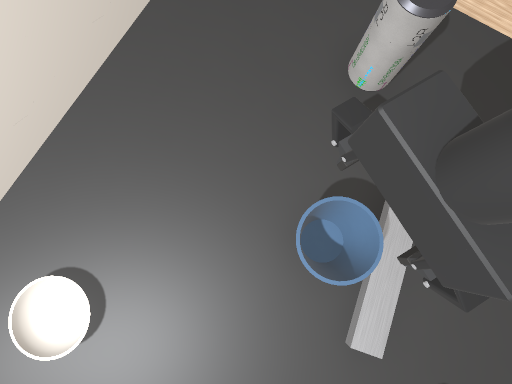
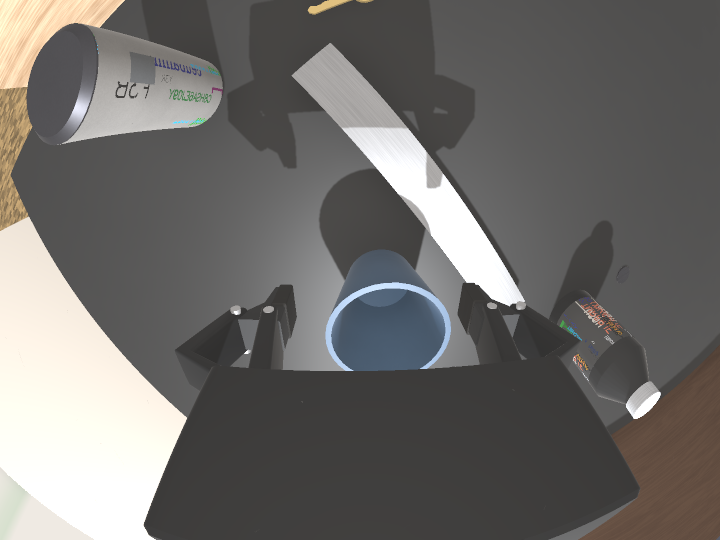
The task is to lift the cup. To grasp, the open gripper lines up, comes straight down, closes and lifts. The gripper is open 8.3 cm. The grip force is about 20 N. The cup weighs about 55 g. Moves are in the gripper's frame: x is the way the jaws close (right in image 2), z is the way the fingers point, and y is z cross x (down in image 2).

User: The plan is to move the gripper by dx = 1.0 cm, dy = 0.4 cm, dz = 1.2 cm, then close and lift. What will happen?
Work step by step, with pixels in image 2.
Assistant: Open fingertips: (317, 295) and (468, 293)
Their height above the table: 8.2 cm
Way in: clear.
Between the pads: nothing. They close 0.6 cm short of it.
Answer: The fingers miss it, and close on air.

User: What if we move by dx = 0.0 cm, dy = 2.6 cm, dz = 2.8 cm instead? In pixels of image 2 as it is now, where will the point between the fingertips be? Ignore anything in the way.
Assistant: (374, 313)

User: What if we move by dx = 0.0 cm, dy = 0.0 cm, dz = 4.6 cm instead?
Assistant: (374, 262)

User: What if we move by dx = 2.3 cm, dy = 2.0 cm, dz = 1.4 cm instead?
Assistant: (415, 317)

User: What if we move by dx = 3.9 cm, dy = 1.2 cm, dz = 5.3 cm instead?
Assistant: (430, 273)

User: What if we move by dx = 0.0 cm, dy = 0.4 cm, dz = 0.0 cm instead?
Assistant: (378, 307)

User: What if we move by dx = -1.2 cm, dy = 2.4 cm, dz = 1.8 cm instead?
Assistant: (355, 320)

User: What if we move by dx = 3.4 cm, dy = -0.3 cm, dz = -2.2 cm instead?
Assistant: (458, 319)
